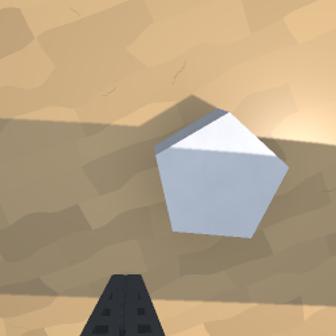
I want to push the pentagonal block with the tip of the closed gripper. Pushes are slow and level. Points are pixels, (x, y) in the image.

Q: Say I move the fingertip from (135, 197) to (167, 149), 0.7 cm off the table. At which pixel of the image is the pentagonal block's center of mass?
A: (214, 175)

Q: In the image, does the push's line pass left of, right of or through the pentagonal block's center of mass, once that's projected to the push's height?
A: Left of it

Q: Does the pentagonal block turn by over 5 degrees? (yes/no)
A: yes
